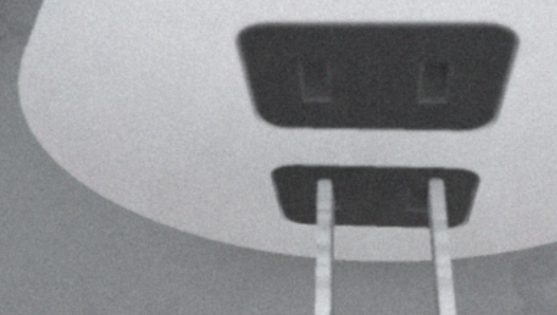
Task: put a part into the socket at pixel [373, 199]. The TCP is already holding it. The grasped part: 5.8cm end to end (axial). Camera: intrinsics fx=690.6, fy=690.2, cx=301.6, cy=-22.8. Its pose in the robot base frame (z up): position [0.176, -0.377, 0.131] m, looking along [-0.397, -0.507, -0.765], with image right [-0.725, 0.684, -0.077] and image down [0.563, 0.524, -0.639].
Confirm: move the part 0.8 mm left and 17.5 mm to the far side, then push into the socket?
No. Swing the part's tail end 2° to the near side, pivoting on its tip. Then make that move, and slide it straight in.
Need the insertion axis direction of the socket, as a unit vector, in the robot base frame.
[-0.73, -0.69, 0.00]
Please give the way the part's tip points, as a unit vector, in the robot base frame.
[-0.71, -0.70, 0.04]
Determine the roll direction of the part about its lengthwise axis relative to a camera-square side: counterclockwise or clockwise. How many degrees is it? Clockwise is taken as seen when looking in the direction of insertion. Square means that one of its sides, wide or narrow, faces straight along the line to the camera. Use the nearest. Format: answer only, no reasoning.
0°
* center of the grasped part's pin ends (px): (380, 188)
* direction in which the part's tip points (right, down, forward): [0.03, -0.79, 0.61]
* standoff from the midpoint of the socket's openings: 5.6 mm
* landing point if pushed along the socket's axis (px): (379, 144)
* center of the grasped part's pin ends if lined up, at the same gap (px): (374, 239)
